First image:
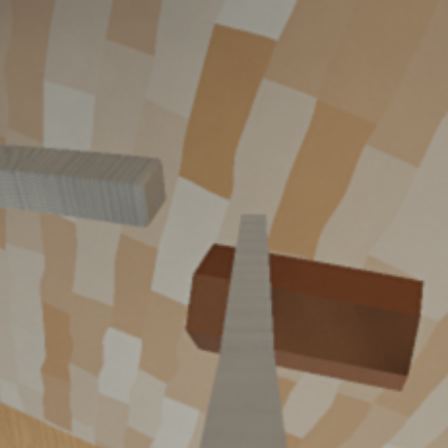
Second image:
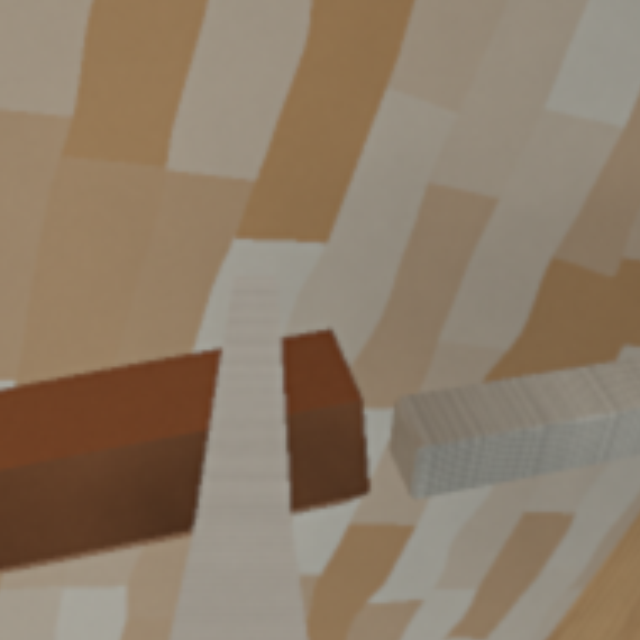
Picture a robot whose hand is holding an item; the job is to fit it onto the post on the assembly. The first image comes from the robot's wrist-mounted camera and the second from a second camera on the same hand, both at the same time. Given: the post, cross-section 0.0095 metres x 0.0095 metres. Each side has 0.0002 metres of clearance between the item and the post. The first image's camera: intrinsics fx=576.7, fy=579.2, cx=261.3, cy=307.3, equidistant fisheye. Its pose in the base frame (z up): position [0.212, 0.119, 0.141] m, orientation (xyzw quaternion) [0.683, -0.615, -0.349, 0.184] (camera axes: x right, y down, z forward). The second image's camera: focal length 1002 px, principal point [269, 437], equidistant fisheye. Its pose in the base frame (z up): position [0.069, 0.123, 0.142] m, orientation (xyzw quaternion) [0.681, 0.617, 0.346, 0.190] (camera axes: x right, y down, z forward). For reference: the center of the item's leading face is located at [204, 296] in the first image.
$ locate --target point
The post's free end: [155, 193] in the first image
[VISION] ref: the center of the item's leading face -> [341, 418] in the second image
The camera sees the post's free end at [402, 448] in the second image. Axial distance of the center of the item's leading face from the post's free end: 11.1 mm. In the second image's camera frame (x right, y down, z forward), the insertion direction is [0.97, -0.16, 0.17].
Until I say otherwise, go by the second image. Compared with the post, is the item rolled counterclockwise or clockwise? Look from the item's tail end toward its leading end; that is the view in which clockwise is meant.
counterclockwise
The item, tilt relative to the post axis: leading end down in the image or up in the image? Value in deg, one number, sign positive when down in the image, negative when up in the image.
-1
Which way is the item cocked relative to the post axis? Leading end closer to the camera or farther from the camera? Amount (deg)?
0°
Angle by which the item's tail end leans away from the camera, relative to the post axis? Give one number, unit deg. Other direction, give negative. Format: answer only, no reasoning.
0
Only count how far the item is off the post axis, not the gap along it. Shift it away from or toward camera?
Away
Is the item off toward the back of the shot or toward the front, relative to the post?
Toward the front
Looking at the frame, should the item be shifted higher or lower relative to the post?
Lower
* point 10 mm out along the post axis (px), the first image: [208, 200]
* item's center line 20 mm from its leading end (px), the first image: [313, 317]
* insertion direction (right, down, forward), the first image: [-0.97, -0.18, 0.17]
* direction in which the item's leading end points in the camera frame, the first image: [-0.96, -0.19, 0.20]
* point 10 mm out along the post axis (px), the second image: [323, 462]
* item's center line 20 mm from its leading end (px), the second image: [151, 455]
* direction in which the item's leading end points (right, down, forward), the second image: [0.97, -0.19, 0.18]
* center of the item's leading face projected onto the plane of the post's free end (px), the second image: [441, 401]
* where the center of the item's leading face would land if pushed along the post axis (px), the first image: [148, 286]
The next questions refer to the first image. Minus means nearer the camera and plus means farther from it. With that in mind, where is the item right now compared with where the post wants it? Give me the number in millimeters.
+3.7 mm
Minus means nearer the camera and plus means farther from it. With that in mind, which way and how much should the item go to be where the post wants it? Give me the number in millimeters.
-3.7 mm
